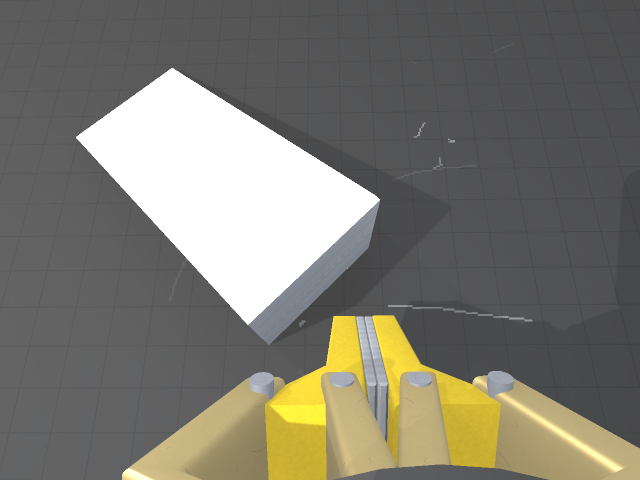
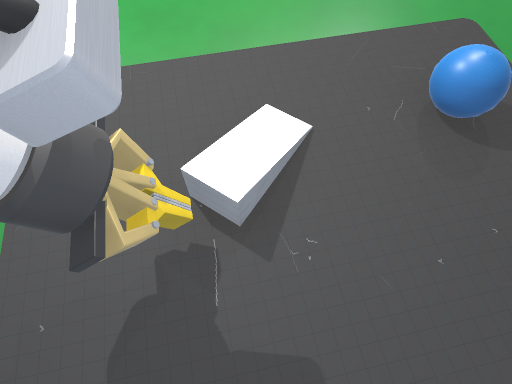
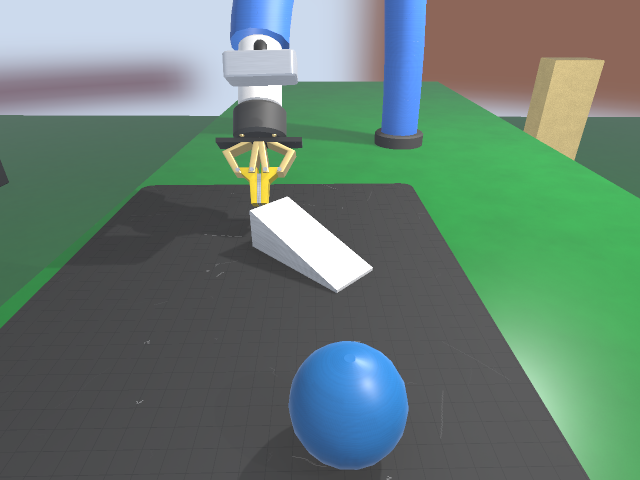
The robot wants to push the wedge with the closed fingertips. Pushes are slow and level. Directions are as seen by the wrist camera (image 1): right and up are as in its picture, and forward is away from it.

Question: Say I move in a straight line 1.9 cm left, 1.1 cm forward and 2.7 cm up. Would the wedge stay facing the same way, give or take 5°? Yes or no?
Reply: Yes
